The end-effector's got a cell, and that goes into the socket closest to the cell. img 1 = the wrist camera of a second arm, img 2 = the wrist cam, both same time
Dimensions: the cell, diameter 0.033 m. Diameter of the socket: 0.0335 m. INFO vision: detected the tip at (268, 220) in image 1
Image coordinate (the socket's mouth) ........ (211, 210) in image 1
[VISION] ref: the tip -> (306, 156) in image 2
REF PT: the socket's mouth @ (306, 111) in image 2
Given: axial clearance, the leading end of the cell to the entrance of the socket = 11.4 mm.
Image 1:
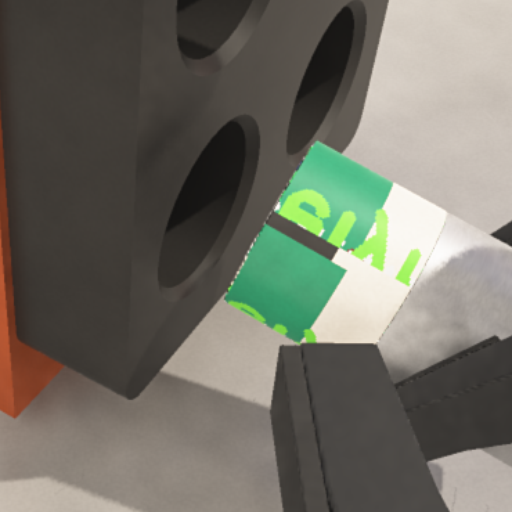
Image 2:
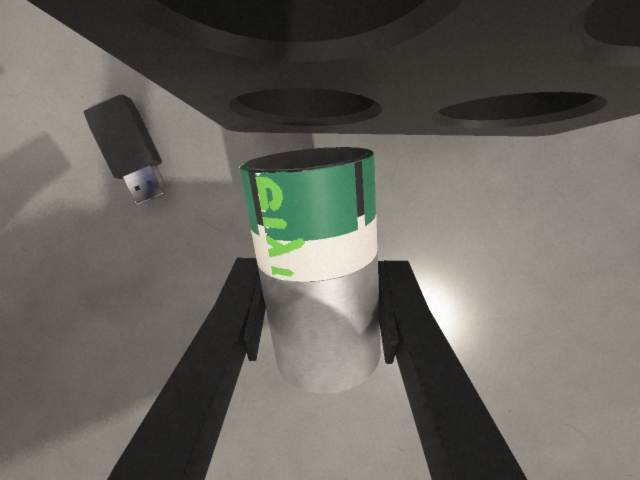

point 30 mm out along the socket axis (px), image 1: (360, 275)
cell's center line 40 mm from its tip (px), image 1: (468, 333)
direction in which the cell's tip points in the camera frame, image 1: [-0.86, -0.50, 0.12]
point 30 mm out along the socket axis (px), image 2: (305, 230)
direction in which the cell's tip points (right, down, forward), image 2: [-0.10, -0.92, -0.38]
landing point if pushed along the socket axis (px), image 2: (306, 108)
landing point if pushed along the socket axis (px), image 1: (213, 197)
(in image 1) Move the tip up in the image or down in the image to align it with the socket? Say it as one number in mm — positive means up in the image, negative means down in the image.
-2.3
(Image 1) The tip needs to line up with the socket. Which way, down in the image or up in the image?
down
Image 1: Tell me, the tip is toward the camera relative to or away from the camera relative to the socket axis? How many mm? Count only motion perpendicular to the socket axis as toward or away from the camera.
toward, 1.8 mm
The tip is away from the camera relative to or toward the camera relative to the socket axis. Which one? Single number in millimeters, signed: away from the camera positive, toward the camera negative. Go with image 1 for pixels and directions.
-1.8
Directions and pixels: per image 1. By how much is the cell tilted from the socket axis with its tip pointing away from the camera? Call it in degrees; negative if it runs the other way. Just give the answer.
-14
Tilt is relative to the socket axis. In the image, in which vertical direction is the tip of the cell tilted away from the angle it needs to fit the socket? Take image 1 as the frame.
Up
